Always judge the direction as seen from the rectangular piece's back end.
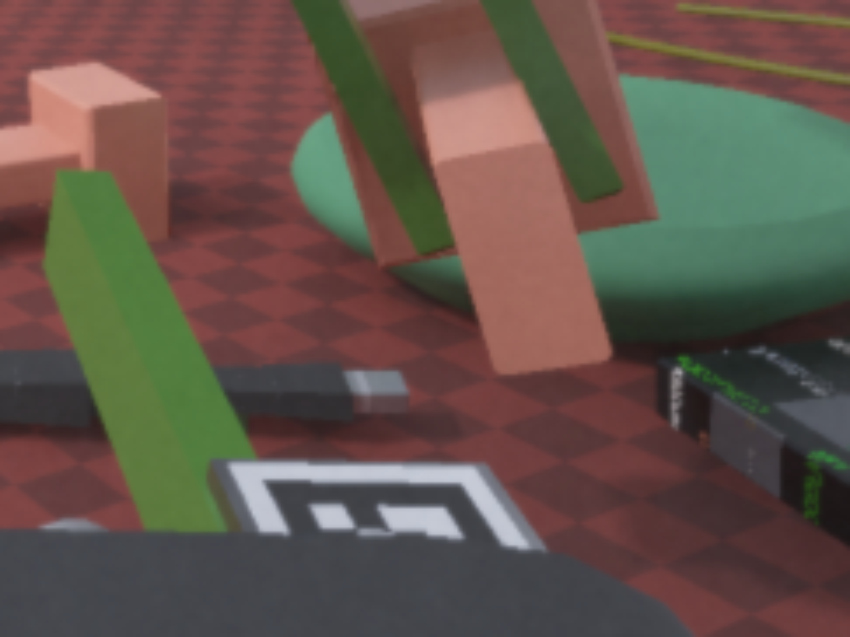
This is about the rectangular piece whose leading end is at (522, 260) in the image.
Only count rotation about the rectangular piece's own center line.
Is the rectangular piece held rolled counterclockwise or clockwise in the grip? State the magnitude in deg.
9° counterclockwise
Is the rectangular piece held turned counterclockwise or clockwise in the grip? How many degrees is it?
9° counterclockwise
